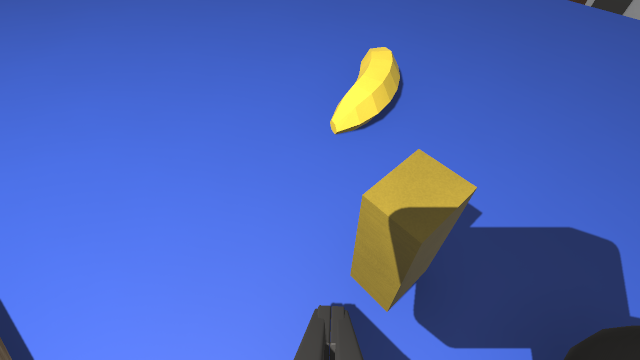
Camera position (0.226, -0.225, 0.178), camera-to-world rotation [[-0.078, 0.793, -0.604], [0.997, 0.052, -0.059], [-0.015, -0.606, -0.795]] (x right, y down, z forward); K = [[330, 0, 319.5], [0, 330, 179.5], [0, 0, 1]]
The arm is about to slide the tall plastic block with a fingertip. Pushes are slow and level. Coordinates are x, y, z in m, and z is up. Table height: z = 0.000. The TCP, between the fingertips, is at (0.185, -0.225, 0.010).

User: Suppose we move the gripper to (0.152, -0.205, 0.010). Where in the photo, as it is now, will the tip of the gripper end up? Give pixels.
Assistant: (372, 262)

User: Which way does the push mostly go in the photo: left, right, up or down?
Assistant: up

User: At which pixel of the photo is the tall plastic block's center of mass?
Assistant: (401, 240)

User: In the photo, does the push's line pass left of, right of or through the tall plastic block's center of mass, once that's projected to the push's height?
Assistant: Left of it

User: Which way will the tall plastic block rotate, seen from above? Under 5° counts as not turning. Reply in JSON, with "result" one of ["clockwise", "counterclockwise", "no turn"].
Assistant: {"result": "clockwise"}

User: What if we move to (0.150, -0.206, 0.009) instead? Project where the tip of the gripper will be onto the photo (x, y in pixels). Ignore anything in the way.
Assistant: (370, 258)

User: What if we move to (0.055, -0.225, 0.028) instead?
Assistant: (342, 113)

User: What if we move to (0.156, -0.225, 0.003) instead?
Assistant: (333, 272)
